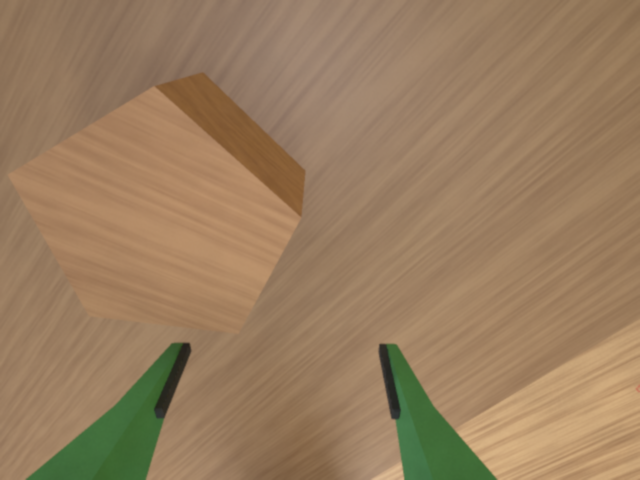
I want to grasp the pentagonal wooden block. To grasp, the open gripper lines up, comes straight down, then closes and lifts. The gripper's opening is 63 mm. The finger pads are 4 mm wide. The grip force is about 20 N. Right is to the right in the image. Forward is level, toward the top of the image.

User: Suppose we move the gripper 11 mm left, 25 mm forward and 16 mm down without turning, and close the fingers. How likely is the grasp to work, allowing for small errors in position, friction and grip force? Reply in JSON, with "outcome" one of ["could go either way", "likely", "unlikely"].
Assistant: {"outcome": "unlikely"}
